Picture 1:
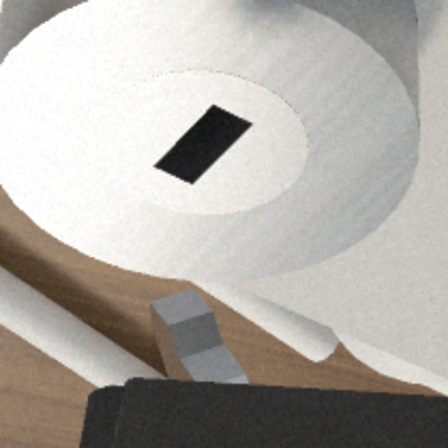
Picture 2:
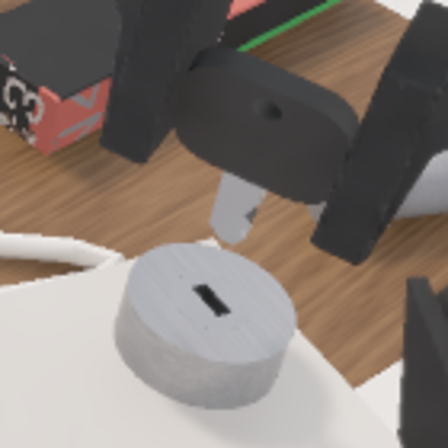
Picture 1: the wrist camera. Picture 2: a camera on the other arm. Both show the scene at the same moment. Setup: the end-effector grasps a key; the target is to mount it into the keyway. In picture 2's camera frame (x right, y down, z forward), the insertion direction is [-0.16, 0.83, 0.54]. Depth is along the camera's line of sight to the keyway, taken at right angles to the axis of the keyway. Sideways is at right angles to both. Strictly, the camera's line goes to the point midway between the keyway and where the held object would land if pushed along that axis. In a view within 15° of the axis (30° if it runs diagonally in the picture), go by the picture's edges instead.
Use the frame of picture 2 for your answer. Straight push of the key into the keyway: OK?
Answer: Not yet. Tilt the key's back end 24° away from the viewer, pivoting on its leading end. Turn it 34° clockwise, as seen from its back end. Move the key 1.1 mm toward the viewer. Then slide it straight in.

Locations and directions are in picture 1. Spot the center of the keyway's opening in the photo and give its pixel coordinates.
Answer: (202, 144)

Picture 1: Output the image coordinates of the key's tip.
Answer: (172, 306)

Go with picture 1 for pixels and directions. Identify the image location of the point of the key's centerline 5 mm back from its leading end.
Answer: (205, 372)

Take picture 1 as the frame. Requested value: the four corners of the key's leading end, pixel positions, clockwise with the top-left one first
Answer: (149, 302), (193, 288), (194, 311), (151, 324)

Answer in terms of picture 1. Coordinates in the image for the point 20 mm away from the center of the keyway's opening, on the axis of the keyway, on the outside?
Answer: (181, 429)

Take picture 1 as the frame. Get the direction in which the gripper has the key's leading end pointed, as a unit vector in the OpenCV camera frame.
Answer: [-0.41, -0.67, 0.62]

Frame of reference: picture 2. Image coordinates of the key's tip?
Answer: (230, 235)

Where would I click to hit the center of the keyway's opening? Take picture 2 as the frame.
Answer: (211, 300)

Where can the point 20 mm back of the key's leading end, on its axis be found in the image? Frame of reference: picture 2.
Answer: (251, 165)

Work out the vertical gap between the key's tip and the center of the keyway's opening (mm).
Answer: 11.5

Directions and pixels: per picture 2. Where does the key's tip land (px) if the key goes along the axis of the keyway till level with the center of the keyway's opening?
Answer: (209, 294)

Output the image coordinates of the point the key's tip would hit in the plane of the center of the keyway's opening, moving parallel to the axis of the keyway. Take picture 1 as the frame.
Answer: (185, 151)

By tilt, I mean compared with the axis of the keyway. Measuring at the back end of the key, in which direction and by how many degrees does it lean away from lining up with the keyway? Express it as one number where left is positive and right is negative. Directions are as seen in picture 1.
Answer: -24°

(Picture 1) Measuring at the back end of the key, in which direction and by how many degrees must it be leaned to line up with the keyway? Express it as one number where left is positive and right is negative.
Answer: +24°
